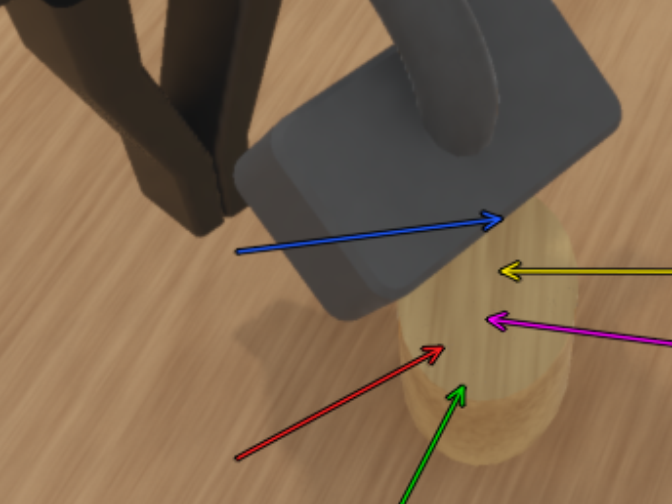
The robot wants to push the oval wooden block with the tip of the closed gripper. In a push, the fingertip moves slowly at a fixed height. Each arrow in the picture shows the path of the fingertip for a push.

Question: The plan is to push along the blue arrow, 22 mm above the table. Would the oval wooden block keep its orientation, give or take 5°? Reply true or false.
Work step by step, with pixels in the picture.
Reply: The push goes from (237, 251) to (499, 218).
In the picture, it goes mostly right.
The center of mass is at (487, 320). Projected to the push's height, it's at (487, 298).
The push's line passes above the center of mass.
Pushing right, above the center of mass, turns it clockwise.
Answer: false
